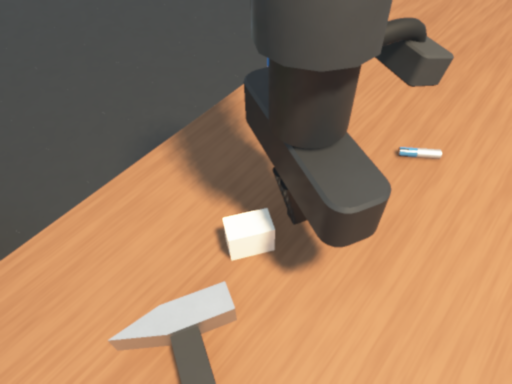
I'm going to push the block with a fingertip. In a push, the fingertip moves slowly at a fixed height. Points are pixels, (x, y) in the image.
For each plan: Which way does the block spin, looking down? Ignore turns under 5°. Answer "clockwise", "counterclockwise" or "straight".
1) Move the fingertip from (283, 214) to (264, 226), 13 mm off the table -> straight
